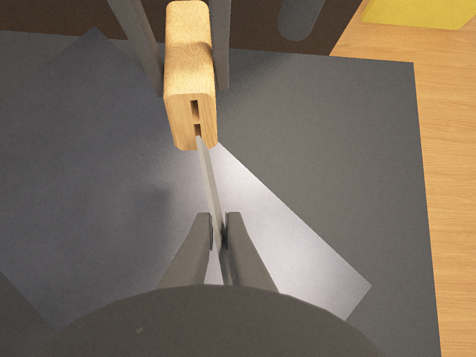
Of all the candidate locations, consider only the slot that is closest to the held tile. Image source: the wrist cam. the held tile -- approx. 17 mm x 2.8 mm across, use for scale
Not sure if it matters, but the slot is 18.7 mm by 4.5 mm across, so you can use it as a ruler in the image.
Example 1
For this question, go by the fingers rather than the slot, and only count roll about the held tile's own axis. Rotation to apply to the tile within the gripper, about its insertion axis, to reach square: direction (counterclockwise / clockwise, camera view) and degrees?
clockwise, 16°

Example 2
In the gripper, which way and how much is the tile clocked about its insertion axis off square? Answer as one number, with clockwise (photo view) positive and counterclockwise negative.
-16°

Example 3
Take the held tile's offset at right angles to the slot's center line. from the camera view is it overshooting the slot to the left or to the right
to the right

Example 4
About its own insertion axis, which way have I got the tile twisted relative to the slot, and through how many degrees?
Counterclockwise, through 16 degrees.

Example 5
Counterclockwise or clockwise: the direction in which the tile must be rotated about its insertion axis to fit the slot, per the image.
clockwise

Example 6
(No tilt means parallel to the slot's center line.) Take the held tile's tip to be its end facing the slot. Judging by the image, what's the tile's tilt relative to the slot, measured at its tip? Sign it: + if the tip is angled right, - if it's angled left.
-7°

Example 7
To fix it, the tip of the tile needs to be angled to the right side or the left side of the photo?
It needs to be angled to the right side.
